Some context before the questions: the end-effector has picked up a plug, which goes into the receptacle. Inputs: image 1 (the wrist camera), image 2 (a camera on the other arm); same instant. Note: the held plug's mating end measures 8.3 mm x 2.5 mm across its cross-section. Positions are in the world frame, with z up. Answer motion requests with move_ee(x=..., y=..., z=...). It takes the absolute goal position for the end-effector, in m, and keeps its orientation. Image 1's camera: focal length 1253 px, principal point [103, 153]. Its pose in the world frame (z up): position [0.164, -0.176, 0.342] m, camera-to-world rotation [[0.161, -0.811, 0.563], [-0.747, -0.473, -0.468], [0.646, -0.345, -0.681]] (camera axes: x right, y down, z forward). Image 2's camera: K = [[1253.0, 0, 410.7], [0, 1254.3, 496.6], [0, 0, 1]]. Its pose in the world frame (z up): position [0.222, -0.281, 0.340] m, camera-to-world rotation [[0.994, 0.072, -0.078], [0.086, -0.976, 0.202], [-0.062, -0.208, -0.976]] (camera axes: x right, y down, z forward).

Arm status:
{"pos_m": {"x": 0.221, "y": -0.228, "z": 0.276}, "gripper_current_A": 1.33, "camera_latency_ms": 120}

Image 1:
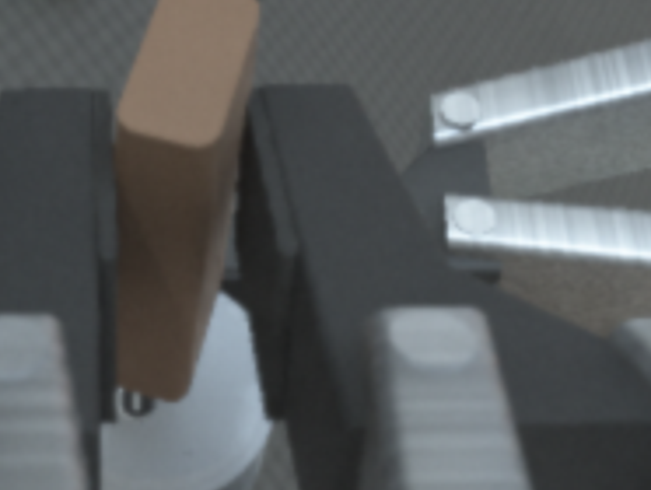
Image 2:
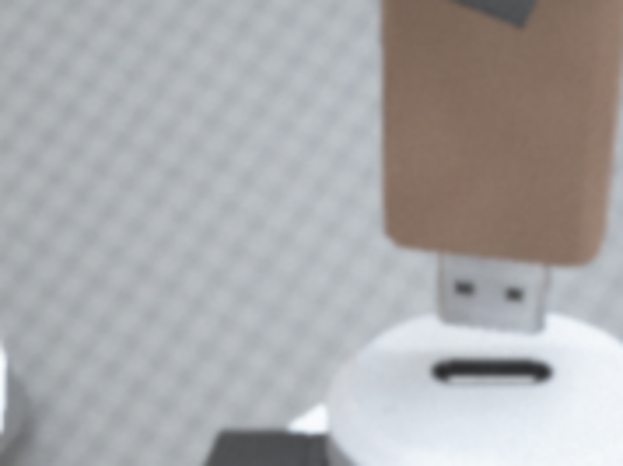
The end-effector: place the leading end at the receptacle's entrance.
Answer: move_ee(x=0.221, y=-0.230, z=0.270)
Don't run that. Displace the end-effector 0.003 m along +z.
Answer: move_ee(x=0.221, y=-0.228, z=0.279)
